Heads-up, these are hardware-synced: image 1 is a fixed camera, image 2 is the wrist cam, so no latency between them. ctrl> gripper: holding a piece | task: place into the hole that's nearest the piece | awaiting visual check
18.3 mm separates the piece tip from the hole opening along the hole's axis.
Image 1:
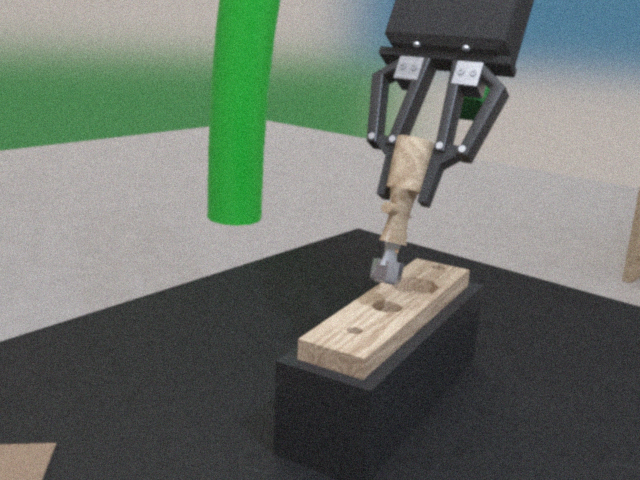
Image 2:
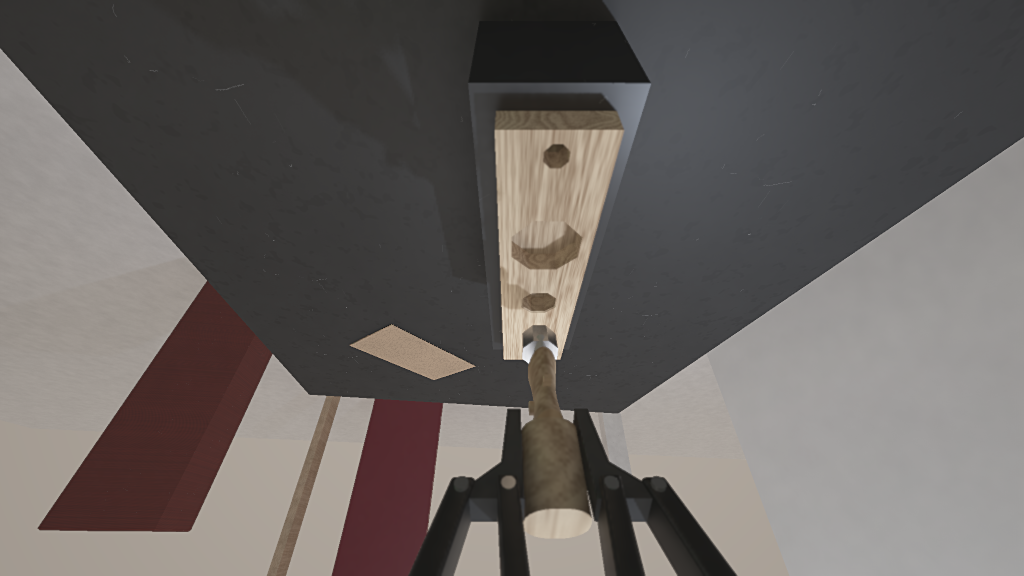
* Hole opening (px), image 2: (538, 303)
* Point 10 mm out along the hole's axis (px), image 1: (388, 292)

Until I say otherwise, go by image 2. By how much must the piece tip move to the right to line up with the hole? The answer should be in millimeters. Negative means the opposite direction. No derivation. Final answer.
+1

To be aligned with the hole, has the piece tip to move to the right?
Yes
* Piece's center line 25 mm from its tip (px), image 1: (392, 244)
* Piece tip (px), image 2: (538, 335)
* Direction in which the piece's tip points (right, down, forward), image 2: [0.00, -0.57, 0.82]
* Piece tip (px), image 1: (384, 282)
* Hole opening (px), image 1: (387, 306)

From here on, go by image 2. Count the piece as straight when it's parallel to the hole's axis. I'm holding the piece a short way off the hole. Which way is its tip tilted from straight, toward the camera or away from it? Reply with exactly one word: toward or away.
away

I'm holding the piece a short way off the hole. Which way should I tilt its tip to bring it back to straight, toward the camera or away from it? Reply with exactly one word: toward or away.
toward
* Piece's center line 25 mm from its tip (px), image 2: (541, 369)
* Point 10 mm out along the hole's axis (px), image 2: (539, 317)

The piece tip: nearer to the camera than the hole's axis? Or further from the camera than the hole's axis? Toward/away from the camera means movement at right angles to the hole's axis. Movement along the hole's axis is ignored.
Further

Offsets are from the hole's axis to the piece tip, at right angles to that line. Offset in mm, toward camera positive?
-6 mm
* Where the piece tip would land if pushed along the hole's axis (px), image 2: (536, 308)

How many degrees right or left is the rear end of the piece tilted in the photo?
2° right.
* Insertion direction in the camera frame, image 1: [-0.05, 0.95, 0.31]
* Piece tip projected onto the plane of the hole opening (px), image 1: (382, 308)

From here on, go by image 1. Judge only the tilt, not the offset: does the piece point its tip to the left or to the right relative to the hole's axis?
Left

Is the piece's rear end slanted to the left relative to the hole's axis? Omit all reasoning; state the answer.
No
